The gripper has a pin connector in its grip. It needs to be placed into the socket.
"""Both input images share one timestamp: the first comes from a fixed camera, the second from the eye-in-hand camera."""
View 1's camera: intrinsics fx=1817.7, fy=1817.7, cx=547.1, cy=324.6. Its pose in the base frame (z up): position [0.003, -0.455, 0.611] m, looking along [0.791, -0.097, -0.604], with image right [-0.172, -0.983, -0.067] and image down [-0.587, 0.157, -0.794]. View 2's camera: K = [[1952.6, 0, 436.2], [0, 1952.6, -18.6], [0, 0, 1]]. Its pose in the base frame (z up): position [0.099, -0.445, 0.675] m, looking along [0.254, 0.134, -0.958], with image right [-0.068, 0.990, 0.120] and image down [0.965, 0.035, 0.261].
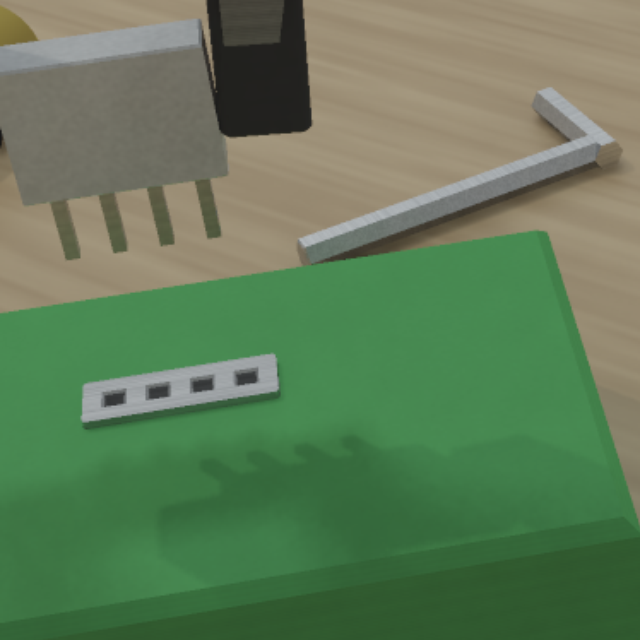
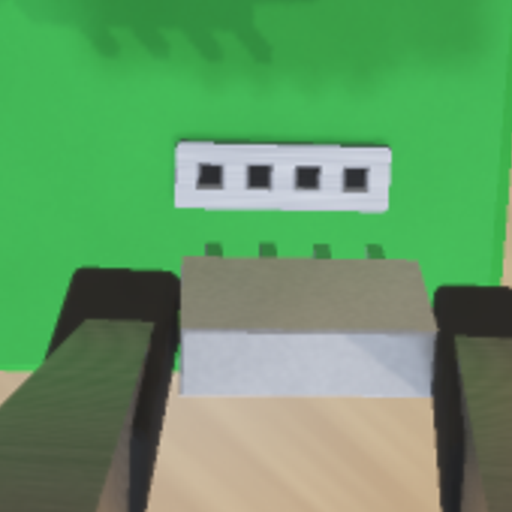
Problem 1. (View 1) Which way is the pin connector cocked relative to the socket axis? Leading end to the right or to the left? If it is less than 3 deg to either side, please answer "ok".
ok
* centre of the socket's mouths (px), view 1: [180, 387]
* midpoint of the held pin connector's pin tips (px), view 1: [144, 244]
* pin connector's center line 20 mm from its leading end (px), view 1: [104, 84]
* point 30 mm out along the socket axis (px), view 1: [126, 167]
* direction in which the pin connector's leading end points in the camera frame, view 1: [0.07, 0.79, 0.61]
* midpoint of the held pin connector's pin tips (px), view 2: [293, 250]
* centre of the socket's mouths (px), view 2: [283, 177]
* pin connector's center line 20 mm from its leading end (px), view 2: [305, 341]
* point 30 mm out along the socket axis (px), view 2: [298, 296]
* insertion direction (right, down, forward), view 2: [-0.12, -0.26, 0.96]
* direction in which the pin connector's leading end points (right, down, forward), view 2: [-0.12, -0.25, 0.96]
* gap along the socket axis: 20.3 mm
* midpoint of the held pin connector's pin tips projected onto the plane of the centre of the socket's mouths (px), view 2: [284, 174]
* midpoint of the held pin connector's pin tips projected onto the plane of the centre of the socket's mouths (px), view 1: [179, 389]
